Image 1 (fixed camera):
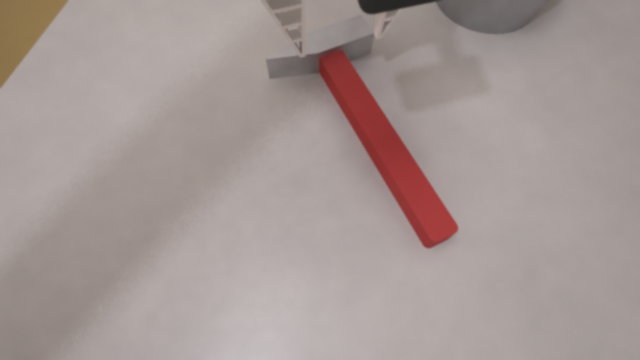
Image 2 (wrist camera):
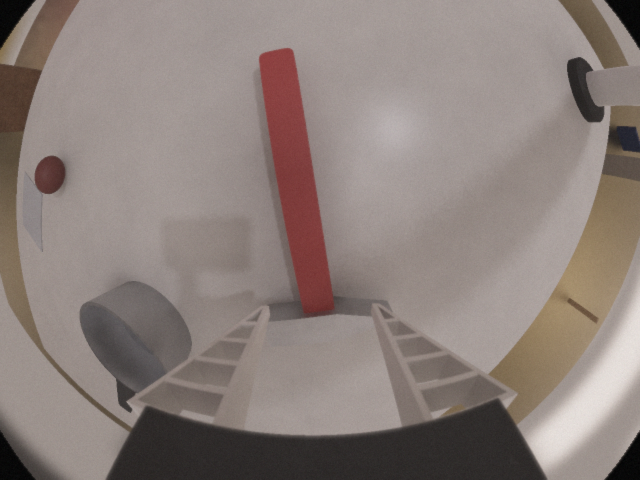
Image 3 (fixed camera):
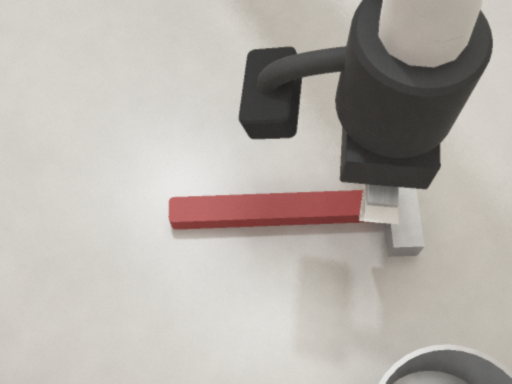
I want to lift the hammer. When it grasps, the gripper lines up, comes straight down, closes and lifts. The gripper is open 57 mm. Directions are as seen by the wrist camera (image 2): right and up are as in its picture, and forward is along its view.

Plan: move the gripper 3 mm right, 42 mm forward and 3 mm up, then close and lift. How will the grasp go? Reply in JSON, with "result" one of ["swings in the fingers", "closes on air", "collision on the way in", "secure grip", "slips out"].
{"result": "secure grip"}

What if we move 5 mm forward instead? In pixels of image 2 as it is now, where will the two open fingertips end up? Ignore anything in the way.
(271, 308) and (369, 306)

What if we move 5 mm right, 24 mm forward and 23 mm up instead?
(283, 264) and (371, 262)

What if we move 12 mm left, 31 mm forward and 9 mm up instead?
(261, 284) and (344, 283)
